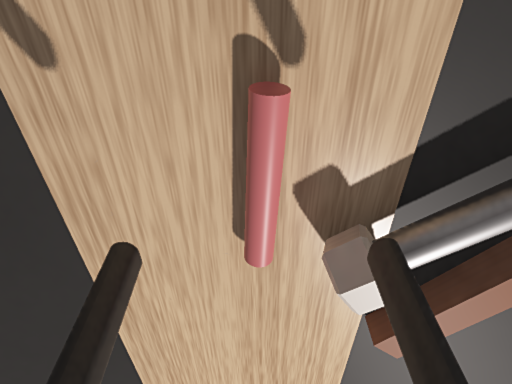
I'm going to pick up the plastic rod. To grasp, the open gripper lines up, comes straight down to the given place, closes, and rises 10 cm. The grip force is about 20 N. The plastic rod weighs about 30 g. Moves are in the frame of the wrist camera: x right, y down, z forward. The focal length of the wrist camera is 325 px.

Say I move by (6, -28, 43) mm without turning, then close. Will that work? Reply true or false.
true
